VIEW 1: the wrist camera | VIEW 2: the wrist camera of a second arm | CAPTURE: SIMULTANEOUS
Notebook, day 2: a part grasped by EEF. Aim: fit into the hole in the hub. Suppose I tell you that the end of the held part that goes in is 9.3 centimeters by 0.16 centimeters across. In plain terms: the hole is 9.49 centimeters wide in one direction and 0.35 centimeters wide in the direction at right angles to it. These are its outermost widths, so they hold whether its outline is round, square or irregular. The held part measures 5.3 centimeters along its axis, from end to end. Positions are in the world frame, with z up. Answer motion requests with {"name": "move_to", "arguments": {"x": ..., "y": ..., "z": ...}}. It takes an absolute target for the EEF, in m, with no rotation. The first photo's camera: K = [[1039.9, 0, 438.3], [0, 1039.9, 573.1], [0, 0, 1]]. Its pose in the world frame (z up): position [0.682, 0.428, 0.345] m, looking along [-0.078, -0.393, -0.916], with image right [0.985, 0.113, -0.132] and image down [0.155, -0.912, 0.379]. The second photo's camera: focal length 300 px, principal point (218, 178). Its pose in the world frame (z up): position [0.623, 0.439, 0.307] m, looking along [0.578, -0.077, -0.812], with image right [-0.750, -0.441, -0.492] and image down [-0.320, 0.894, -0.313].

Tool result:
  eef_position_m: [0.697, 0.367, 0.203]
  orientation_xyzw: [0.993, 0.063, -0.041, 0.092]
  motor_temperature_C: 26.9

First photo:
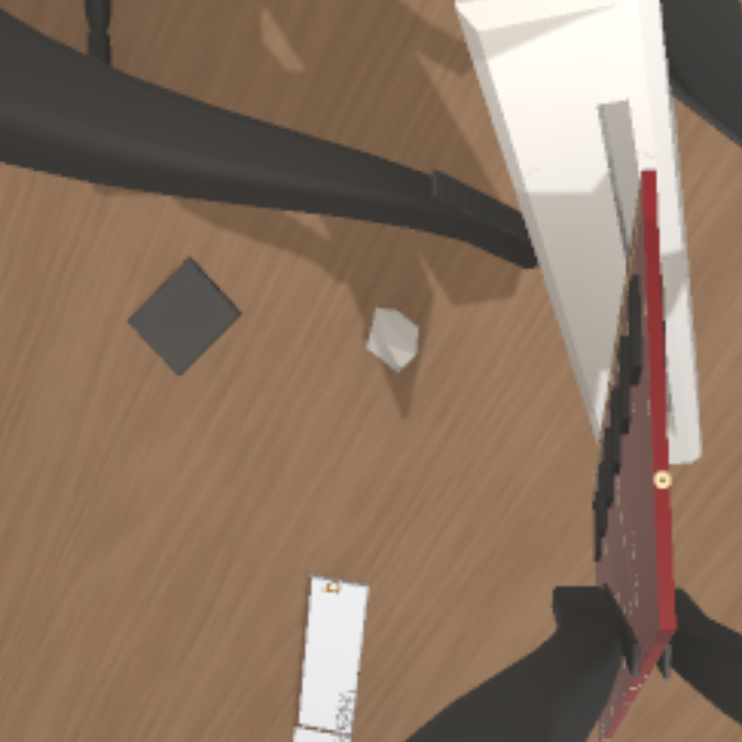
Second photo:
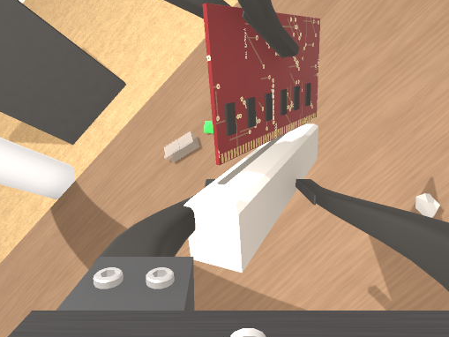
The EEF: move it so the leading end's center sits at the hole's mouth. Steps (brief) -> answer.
Now at [0.697, 0.367, 0.203]
Move by [0.004, 0.007, 0.000]
x: 0.697 + 0.004 = 0.701
y: 0.367 + 0.007 = 0.374
z: 0.203 + 0.000 = 0.203
So: {"name": "move_to", "arguments": {"x": 0.701, "y": 0.374, "z": 0.203}}
